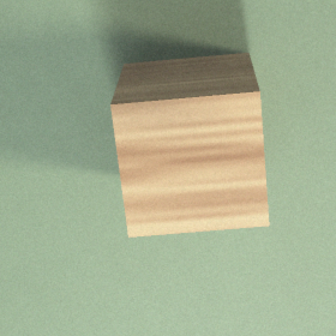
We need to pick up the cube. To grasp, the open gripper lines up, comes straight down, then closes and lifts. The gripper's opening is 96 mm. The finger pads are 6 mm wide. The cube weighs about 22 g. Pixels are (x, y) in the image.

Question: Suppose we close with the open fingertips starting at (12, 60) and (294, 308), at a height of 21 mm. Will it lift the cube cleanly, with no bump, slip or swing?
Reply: No
